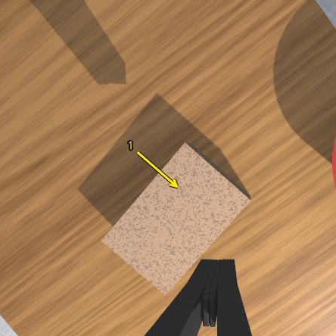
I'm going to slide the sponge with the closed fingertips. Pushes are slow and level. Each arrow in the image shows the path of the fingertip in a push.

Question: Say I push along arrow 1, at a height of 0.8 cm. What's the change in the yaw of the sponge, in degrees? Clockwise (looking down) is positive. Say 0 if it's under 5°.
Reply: 18
